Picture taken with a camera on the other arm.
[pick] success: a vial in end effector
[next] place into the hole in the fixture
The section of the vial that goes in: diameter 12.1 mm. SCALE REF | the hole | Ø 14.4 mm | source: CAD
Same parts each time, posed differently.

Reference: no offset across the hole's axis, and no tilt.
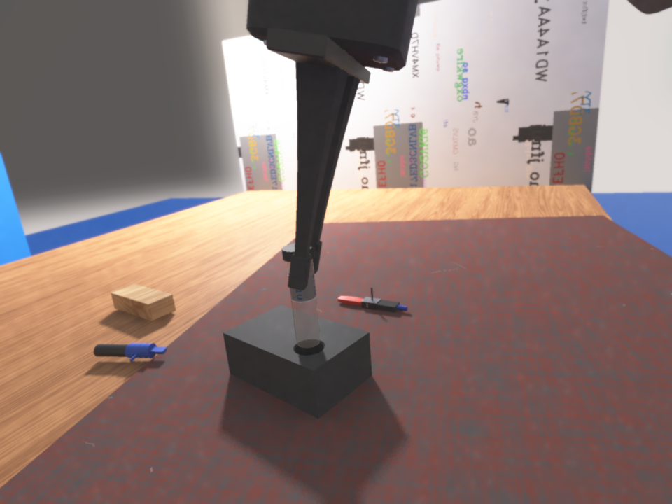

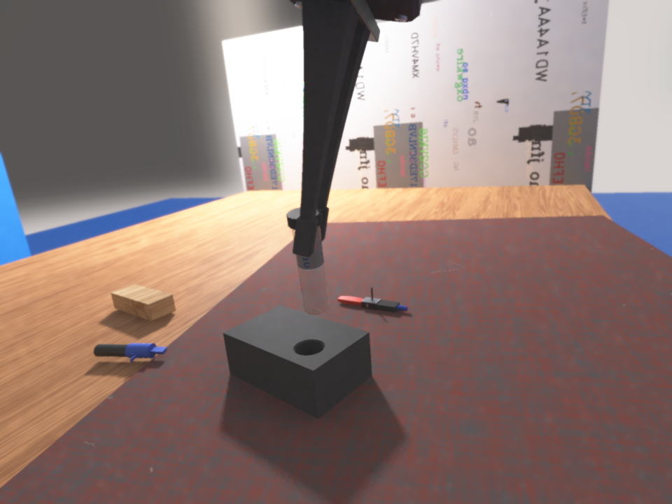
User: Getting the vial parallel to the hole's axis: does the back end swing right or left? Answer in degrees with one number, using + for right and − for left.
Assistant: 2

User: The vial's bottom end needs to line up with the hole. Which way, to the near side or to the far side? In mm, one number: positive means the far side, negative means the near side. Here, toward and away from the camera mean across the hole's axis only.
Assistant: 1.3
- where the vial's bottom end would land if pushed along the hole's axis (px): (320, 347)
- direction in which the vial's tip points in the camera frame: [0.09, 0.89, 0.44]

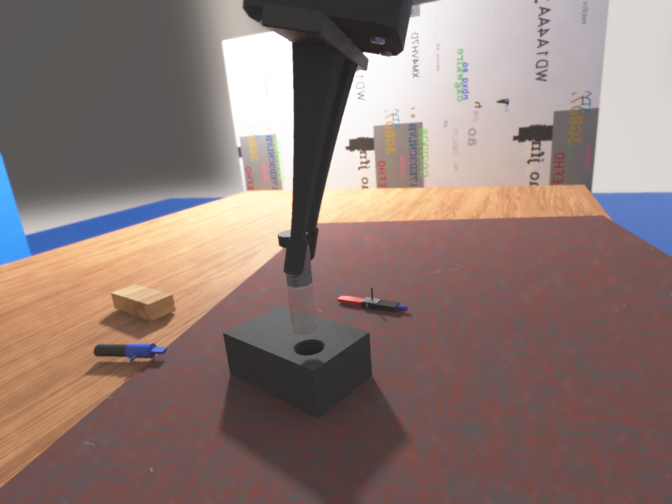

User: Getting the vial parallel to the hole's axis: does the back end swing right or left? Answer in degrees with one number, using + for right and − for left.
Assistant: 0

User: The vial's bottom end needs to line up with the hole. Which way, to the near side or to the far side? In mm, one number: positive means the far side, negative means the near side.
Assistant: -1.2
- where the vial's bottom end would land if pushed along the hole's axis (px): (306, 346)
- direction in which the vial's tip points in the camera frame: [0.08, 0.95, 0.29]

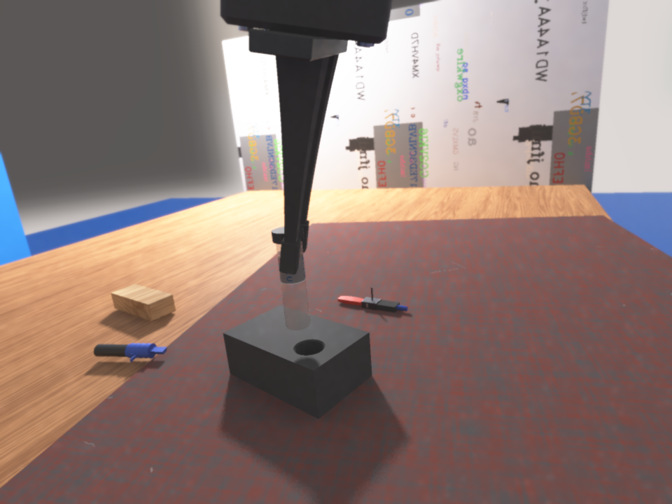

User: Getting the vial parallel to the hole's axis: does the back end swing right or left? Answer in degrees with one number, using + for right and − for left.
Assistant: 0

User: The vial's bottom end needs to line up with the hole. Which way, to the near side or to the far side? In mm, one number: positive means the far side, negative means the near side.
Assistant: -5.1
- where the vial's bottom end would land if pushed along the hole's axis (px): (300, 343)
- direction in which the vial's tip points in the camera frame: [0.08, 0.96, 0.28]

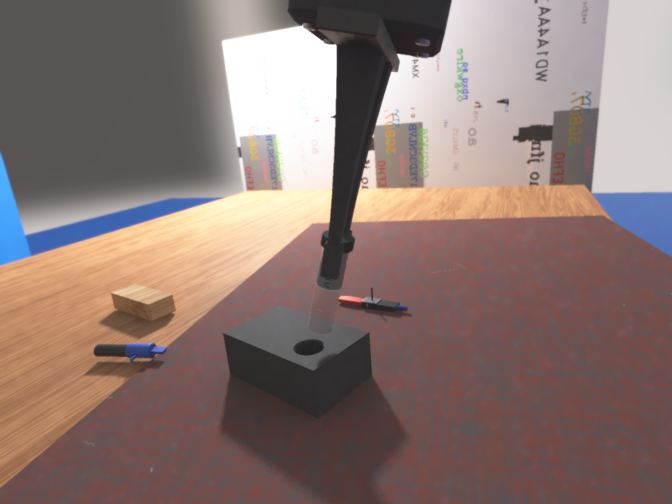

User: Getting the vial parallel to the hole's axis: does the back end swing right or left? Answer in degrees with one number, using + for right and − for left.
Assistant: -15

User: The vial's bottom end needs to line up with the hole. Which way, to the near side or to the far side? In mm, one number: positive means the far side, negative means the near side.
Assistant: -2.7
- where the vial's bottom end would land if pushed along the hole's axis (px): (321, 342)
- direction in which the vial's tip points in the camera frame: [-0.19, 0.91, 0.37]

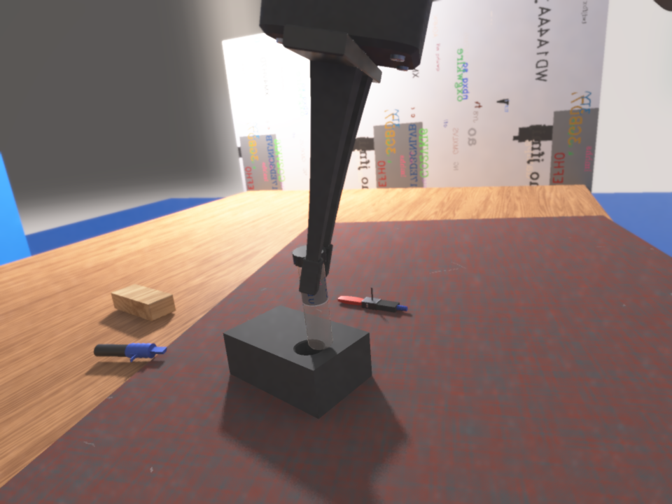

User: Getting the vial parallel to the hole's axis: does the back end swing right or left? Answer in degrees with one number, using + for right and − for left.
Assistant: 1

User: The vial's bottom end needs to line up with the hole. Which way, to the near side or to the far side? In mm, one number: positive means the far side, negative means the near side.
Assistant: 1.6
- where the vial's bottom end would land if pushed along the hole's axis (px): (321, 347)
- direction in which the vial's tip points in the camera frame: [0.10, 0.93, 0.37]

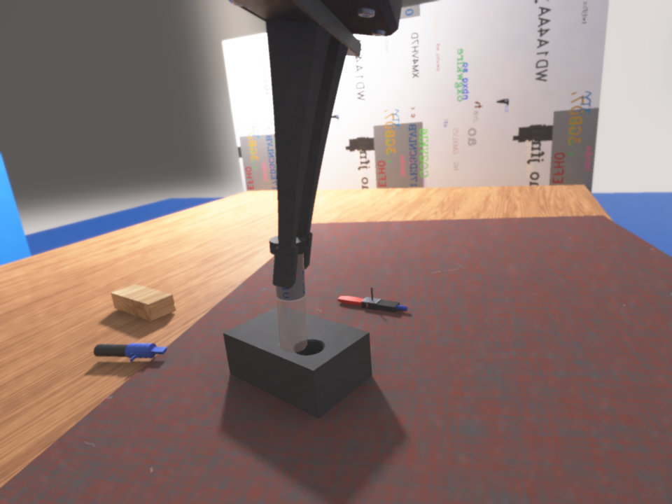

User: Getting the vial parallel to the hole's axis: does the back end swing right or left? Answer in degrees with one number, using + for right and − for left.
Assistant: -3

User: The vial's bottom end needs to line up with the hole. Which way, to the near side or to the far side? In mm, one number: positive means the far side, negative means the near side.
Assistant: 19.1
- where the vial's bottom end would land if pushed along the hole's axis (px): (296, 369)
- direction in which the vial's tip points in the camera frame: [0.02, 0.96, 0.29]

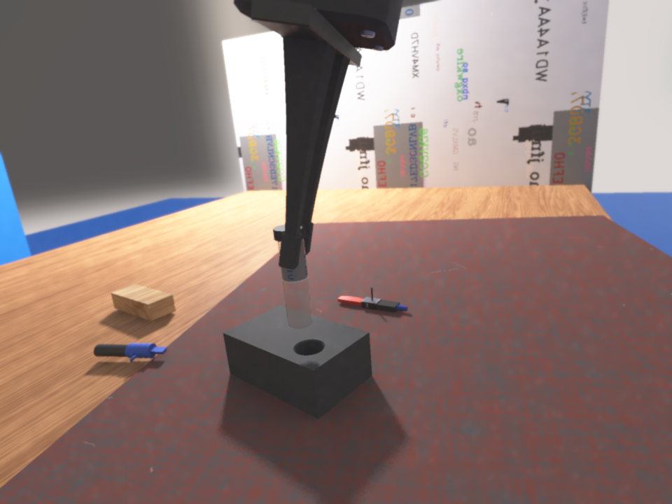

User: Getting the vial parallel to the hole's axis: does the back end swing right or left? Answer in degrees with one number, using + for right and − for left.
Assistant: 0

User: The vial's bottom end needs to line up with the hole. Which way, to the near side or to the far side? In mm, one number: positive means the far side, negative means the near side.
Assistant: -3.6
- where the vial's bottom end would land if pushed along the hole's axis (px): (302, 344)
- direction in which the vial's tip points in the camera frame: [0.08, 0.95, 0.29]
